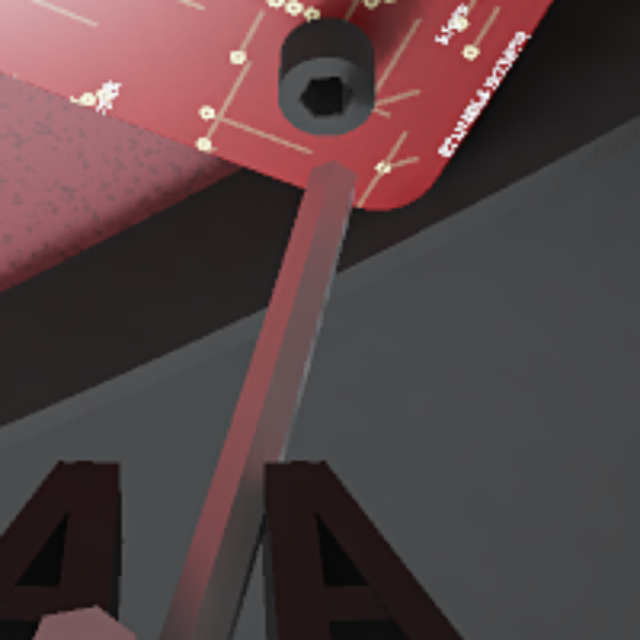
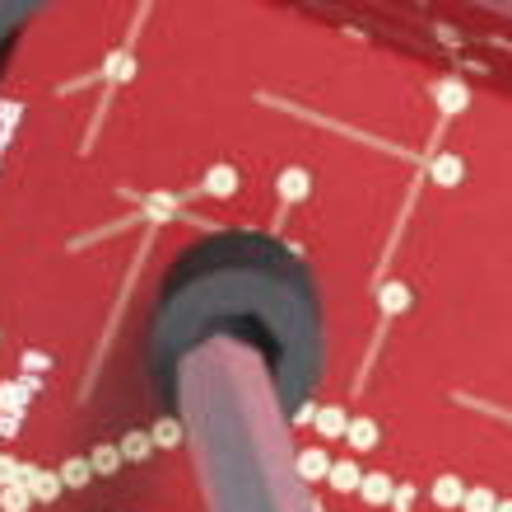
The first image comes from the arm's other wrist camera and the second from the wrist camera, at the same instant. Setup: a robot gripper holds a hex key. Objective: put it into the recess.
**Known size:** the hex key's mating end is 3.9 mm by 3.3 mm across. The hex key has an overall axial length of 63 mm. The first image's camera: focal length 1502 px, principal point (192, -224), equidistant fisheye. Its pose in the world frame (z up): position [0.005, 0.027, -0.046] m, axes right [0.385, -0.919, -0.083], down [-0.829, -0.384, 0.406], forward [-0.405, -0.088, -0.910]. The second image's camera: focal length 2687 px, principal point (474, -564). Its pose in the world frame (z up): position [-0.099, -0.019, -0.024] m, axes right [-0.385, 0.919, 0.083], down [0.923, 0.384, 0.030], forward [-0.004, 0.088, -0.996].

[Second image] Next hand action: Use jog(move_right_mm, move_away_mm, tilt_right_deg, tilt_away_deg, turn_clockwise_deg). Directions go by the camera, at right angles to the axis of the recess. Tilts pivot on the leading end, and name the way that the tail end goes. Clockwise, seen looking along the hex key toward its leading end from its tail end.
jog(0.7, 2.0, -9, -4, 23)
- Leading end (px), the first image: (333, 179)
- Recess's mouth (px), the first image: (326, 97)
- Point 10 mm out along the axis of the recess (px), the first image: (325, 178)
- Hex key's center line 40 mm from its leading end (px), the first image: (213, 586)
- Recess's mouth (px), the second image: (236, 357)
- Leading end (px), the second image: (218, 376)
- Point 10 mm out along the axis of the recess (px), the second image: (235, 449)
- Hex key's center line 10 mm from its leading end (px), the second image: (256, 495)
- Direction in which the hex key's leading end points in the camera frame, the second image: [-0.24, -0.11, 0.97]
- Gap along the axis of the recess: 8 mm
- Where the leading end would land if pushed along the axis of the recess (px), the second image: (220, 311)
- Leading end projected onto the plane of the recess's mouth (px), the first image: (334, 118)
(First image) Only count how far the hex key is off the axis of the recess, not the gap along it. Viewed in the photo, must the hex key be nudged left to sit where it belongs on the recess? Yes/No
Yes
